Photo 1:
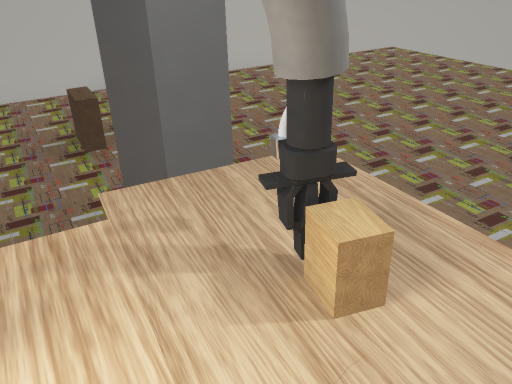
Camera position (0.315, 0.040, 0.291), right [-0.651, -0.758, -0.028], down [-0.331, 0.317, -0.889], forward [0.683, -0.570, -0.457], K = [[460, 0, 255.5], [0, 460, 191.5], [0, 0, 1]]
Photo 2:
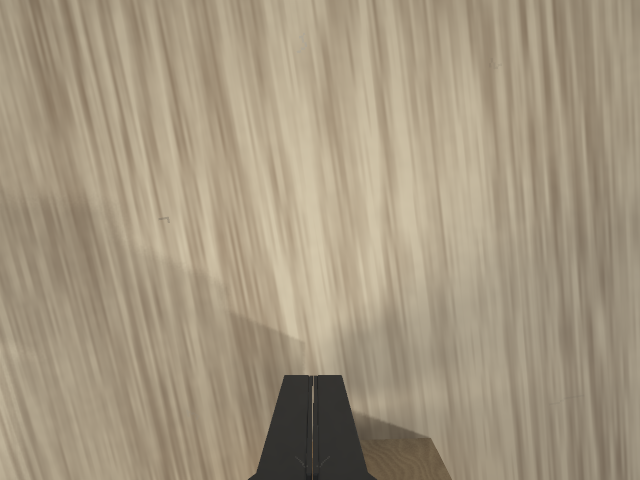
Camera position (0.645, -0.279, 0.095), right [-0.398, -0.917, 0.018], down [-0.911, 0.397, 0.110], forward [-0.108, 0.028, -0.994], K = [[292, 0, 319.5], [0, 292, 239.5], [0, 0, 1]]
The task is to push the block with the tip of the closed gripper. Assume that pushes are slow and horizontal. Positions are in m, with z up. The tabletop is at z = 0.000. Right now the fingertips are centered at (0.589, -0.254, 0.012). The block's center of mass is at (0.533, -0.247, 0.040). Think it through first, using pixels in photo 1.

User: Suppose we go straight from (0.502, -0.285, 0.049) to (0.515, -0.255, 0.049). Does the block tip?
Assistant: Center of mass: (345, 255)
Path: (398, 245) to (366, 252)
The push is 0.049 m up, and the edge of the base is 0.028 m past the center of mass.
Tipping takes table friction over about 0.6, and most tables have less.
Answer: No
